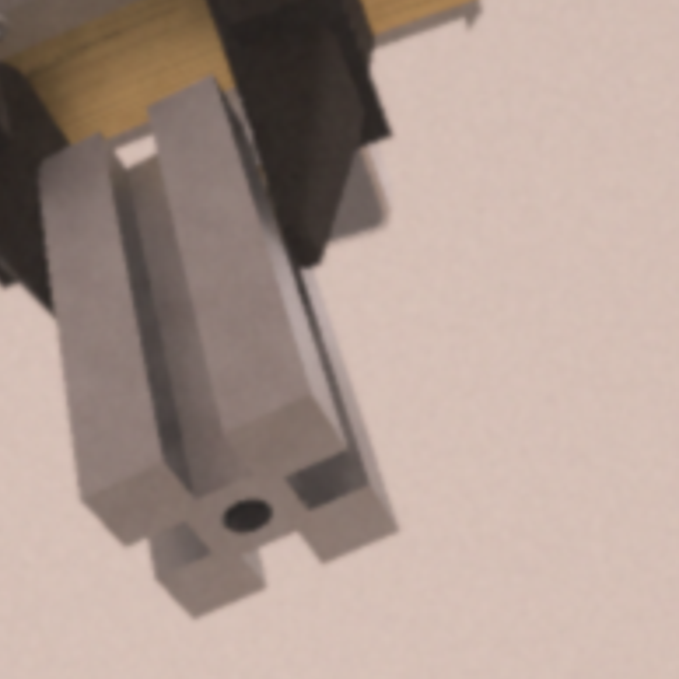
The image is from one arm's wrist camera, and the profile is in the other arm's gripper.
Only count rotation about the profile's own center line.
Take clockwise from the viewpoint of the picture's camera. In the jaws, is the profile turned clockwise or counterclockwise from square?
Counterclockwise
